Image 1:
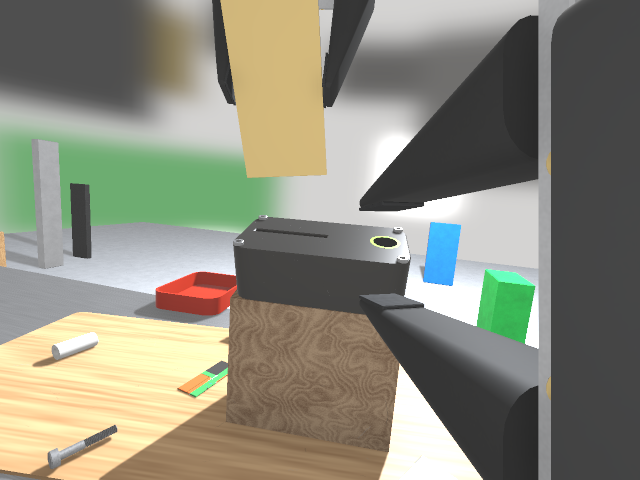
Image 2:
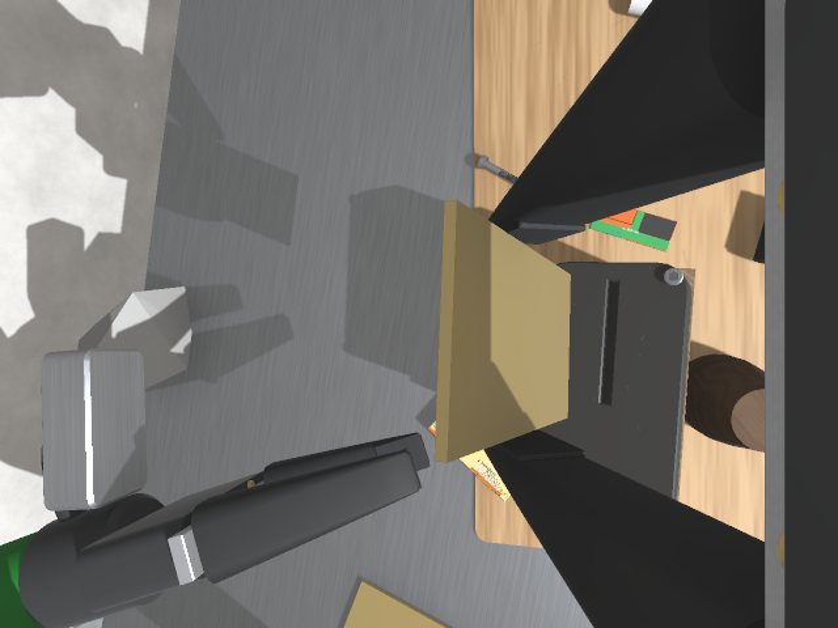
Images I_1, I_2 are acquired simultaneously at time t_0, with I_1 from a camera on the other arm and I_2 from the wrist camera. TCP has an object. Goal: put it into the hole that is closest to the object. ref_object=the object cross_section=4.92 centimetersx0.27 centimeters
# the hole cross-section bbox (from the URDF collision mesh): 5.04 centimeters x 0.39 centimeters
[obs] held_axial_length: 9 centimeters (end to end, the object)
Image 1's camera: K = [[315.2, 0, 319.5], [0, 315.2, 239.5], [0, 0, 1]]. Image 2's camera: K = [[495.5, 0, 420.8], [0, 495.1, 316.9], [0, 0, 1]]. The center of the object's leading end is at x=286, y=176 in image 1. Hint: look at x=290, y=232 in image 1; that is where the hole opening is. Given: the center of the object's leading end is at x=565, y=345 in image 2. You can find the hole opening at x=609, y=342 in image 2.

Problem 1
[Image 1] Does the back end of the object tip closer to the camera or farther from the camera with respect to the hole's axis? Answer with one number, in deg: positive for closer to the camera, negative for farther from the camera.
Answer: -1
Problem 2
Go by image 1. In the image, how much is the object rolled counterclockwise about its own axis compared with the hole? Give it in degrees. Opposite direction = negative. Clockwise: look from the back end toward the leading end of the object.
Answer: 4
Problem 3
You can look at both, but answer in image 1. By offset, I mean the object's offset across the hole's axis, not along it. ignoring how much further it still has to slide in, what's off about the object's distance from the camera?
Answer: it's too close
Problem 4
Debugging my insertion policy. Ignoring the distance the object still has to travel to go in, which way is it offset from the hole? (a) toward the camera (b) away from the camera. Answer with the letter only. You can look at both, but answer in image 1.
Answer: a
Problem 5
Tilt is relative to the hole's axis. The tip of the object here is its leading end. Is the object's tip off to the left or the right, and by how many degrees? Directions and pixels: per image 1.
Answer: The right, 5°
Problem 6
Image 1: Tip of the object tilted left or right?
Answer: Right
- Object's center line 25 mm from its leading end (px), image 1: x=282, y=133
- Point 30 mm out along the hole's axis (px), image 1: x=290, y=190
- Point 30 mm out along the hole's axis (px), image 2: x=594, y=346
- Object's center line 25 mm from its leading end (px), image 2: x=544, y=342
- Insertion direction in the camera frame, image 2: [0.50, -0.01, 0.86]
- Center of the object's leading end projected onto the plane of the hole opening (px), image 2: x=590, y=339
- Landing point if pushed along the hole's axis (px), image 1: x=287, y=237
